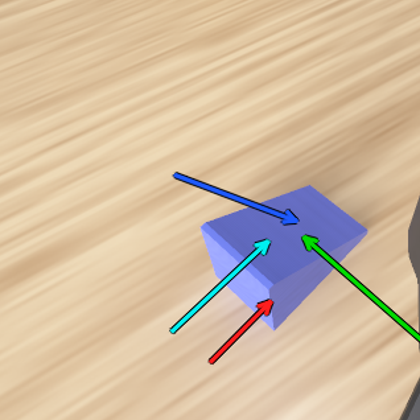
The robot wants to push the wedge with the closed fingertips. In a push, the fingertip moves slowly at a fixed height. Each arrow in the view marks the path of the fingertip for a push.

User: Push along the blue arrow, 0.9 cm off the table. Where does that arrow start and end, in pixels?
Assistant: From (175, 175) to (295, 220)

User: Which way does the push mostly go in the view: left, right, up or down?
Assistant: right

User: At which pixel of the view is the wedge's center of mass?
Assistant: (278, 251)

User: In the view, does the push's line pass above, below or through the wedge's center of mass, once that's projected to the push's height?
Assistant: Above it

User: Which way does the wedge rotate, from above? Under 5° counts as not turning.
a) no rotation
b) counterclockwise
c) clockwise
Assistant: c
